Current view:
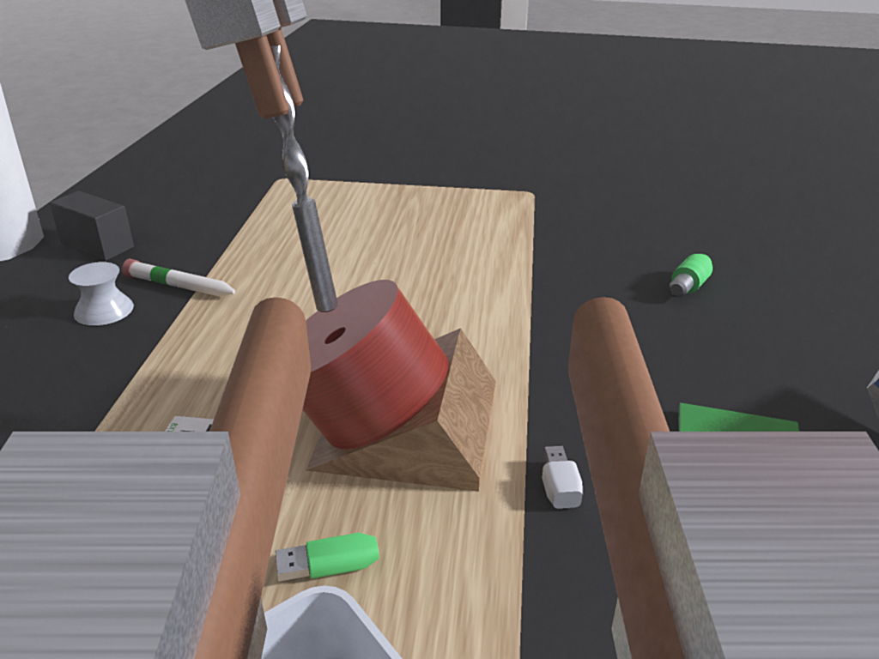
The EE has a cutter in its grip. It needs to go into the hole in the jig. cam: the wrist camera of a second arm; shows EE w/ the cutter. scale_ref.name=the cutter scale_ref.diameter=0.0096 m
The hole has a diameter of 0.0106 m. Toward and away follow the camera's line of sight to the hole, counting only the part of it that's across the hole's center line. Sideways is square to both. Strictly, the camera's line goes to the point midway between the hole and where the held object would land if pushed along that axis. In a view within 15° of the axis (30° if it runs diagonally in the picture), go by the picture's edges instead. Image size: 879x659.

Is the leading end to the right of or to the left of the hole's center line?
right
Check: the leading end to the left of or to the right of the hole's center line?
right
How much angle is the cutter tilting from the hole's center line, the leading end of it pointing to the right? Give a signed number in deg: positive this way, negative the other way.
-22
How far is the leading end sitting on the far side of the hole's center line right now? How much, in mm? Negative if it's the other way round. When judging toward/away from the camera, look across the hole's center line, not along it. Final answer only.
0.7
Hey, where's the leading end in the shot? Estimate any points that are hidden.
[327, 308]
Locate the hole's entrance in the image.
[335, 335]
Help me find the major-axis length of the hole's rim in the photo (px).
25
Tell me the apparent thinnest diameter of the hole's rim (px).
8
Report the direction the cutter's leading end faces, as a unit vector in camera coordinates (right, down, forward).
[0.14, 0.88, 0.45]
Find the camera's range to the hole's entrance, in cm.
34.8 cm
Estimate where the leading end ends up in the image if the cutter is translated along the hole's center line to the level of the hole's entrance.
[343, 328]
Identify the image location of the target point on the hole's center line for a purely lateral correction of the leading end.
[319, 315]
